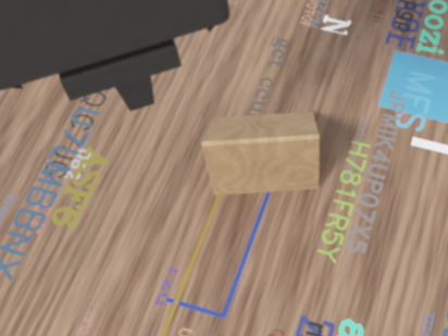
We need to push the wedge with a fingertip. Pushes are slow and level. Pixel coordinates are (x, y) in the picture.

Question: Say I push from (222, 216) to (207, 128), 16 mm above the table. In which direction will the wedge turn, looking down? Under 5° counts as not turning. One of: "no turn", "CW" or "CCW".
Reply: CW
